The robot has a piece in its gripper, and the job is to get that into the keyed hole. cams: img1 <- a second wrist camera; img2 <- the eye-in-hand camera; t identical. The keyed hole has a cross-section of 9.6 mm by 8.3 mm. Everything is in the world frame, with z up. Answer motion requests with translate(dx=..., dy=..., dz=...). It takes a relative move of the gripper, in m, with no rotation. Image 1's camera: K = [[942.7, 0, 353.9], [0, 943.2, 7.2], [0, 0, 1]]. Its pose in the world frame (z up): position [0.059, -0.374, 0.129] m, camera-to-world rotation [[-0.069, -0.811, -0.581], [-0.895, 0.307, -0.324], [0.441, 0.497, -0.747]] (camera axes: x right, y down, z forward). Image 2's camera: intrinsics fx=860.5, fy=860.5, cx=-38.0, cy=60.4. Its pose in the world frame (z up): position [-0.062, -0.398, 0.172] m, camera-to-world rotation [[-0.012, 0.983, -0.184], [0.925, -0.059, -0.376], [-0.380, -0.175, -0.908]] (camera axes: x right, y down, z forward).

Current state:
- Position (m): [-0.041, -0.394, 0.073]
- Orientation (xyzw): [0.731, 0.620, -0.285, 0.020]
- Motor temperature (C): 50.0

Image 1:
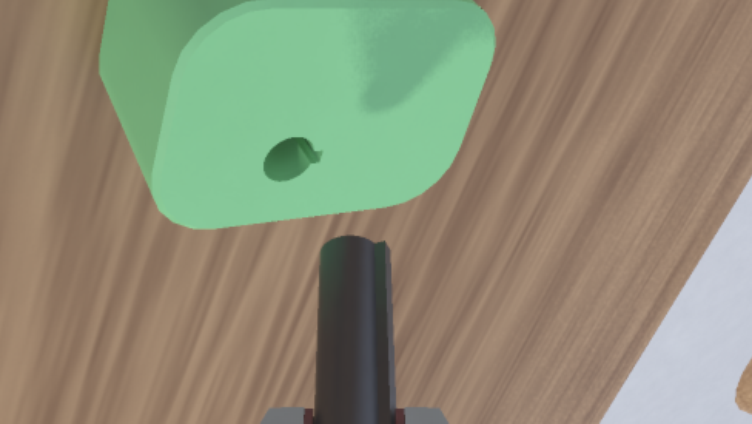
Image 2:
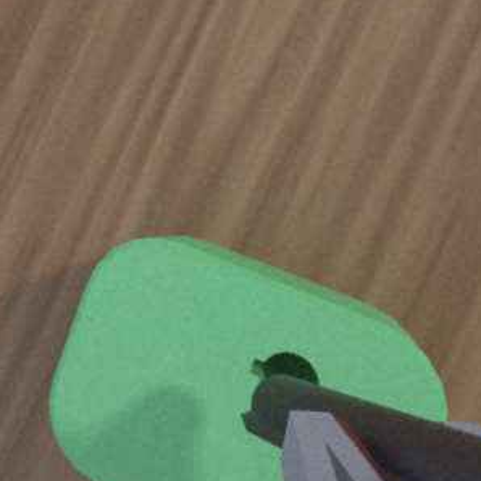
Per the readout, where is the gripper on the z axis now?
0.073 m
